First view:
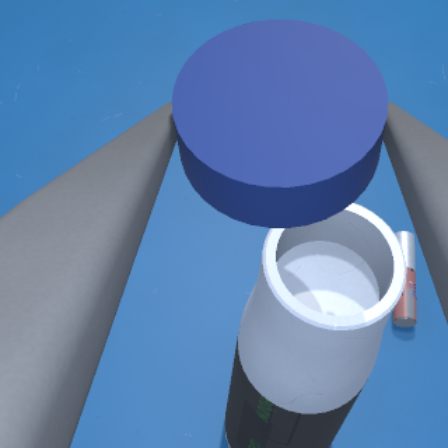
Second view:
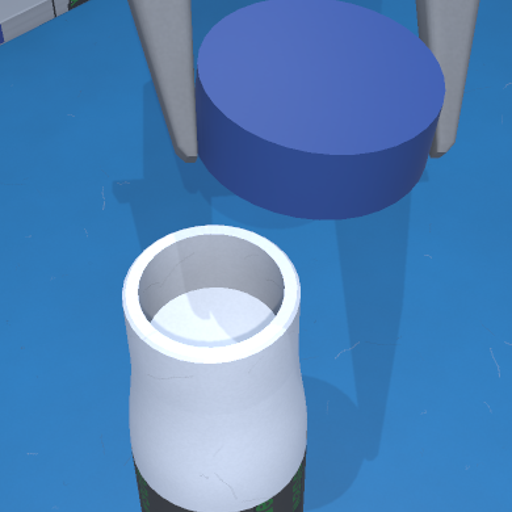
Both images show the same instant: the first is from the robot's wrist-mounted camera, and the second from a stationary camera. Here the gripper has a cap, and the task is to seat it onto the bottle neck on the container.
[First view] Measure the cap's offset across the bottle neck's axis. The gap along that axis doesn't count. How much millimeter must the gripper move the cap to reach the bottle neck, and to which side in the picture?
19.6 mm to the right
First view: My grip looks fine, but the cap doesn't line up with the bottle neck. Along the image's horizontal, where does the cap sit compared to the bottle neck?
To the left of it.
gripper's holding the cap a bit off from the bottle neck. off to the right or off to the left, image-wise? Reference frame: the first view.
to the left
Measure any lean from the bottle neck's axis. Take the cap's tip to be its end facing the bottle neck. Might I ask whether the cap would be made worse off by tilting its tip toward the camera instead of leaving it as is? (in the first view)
No
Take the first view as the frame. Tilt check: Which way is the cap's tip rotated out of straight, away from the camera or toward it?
The tip is rotated 2° away from the camera.
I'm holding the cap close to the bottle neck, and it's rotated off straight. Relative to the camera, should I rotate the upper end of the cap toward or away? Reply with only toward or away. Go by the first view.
away
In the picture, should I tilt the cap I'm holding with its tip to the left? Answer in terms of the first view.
Yes
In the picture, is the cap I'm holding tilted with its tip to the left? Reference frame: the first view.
No
